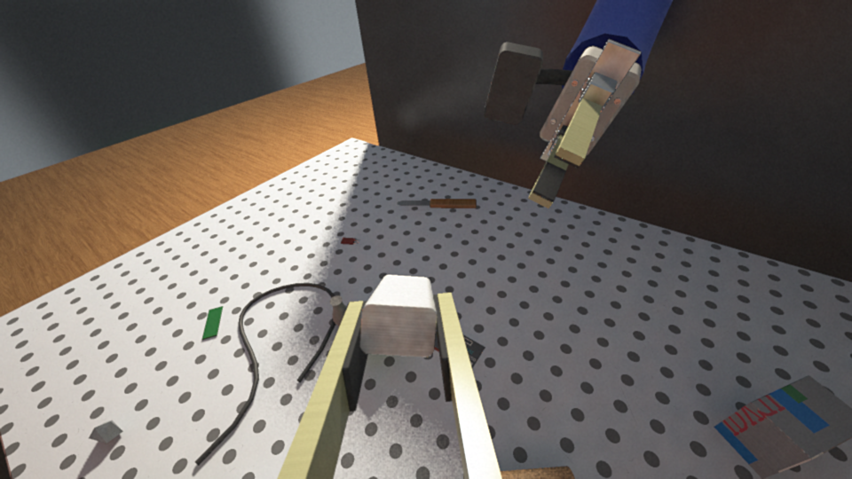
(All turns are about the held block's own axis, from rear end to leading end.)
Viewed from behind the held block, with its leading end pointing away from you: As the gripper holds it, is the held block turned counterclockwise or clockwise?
clockwise
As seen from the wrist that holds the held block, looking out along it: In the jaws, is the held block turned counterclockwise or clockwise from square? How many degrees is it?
clockwise, 9°
